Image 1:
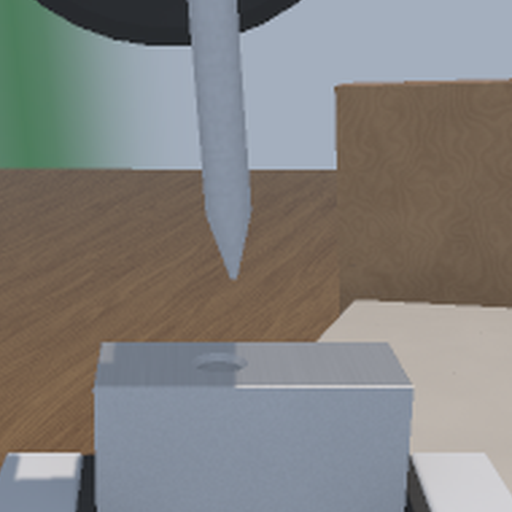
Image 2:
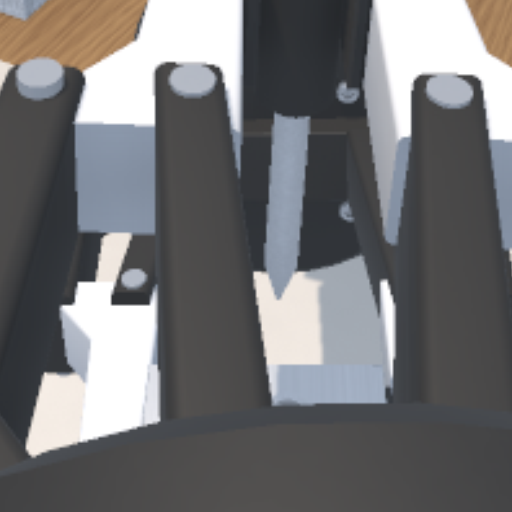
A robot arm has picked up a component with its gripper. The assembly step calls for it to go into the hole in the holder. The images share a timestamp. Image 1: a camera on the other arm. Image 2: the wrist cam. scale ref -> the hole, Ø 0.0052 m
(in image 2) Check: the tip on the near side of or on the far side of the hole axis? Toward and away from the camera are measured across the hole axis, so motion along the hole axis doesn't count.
Far side
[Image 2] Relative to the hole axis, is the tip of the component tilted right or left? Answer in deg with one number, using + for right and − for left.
-5
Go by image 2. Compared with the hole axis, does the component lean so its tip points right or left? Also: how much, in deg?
Left, 5°
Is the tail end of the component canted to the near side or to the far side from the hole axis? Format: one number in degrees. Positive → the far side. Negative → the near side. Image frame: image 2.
0
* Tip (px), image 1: x=233, y=278
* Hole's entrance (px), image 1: x=220, y=362
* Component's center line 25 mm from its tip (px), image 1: x=215, y=39
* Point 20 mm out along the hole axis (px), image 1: x=222, y=197
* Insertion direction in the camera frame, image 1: [0.00, 0.94, 0.34]
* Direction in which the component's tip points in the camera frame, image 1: [0.09, 0.93, 0.34]
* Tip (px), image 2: x=278, y=298
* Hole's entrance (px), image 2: x=287, y=412
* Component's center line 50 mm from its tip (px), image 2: x=298, y=26
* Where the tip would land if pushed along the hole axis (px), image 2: x=281, y=356
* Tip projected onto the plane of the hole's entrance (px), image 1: x=231, y=390
